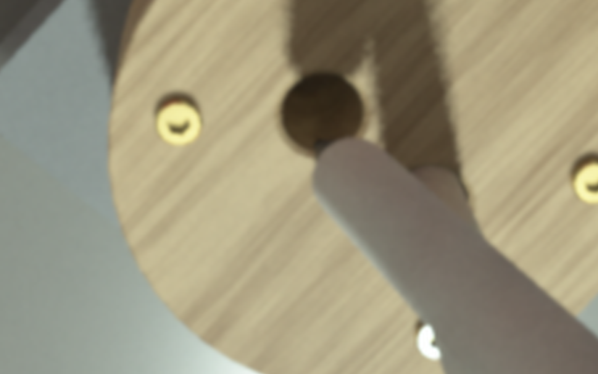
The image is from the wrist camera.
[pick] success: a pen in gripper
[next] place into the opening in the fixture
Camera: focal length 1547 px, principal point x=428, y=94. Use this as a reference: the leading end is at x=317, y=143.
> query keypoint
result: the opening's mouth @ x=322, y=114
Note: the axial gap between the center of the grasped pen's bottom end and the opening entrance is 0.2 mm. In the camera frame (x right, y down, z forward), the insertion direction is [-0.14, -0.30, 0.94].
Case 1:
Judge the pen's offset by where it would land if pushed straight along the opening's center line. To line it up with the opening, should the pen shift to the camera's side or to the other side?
the camera's side
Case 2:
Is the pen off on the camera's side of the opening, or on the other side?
the other side
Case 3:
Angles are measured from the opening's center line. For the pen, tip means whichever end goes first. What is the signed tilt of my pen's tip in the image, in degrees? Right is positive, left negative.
-11°
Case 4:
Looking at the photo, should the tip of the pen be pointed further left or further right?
It should be pointed further right.
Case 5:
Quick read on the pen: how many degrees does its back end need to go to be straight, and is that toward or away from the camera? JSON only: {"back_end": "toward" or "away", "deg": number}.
{"back_end": "away", "deg": 2}
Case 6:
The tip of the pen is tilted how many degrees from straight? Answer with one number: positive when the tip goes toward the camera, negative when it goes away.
-2°
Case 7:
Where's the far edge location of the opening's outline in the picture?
x=331, y=153
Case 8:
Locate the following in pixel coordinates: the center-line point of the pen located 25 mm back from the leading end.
x=379, y=205
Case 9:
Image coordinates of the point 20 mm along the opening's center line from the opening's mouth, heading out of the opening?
x=338, y=176
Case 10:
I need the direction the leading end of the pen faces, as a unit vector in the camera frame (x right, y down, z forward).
[-0.31, -0.21, 0.93]
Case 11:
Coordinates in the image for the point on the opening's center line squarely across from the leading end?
x=323, y=115
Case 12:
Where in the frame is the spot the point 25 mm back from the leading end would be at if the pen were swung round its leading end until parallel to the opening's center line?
x=336, y=227
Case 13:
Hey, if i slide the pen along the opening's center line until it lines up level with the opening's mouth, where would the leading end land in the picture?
x=317, y=142
